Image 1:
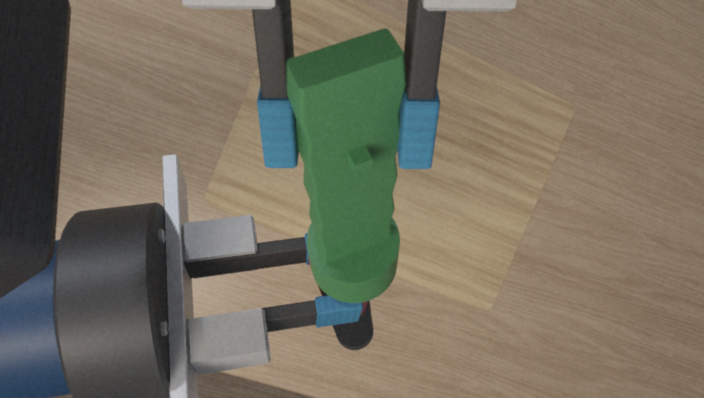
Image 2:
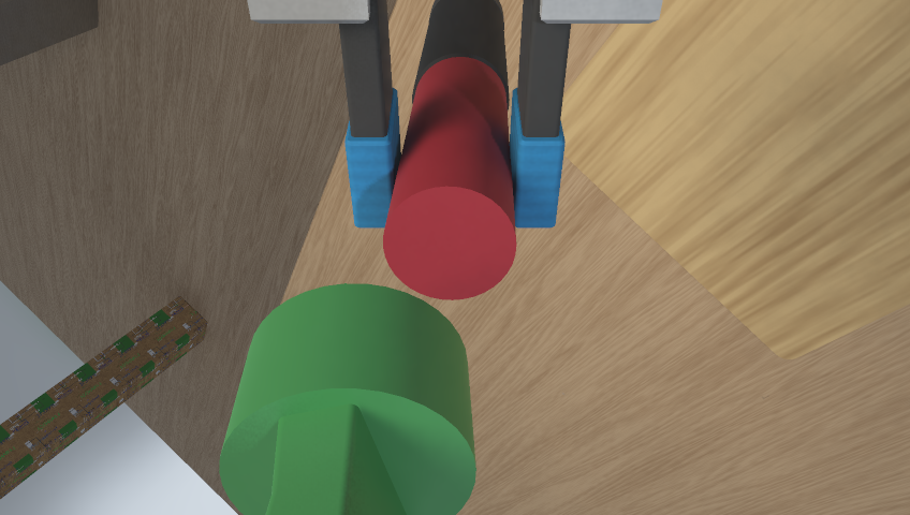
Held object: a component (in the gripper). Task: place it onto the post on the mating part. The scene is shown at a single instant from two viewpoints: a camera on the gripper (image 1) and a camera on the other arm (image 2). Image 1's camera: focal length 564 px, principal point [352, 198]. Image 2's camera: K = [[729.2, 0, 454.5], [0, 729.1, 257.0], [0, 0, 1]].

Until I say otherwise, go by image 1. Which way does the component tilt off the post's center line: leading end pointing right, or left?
Left
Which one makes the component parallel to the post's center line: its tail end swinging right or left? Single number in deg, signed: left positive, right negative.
+3
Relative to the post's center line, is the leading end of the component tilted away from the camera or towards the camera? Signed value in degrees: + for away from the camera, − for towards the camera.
-4
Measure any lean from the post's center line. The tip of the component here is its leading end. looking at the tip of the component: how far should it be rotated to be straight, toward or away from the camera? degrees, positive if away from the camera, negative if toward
+4°
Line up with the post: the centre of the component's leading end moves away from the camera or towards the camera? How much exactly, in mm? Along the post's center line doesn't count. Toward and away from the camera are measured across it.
Away, 10.8 mm
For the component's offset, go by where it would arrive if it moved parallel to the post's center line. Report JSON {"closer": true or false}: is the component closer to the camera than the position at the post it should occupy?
{"closer": true}
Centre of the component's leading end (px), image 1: [354, 262]
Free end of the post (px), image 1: [335, 256]
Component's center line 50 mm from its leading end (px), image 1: [350, 177]
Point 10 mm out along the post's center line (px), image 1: [332, 246]
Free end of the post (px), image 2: [449, 246]
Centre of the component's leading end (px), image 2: [359, 367]
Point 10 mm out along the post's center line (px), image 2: [446, 285]
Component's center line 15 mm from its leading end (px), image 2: [350, 463]
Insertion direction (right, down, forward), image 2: [0.03, -0.54, 0.84]
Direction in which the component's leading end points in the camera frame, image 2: [-0.04, -0.59, 0.81]
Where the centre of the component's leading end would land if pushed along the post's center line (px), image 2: [378, 279]
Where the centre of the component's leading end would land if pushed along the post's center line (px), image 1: [357, 280]
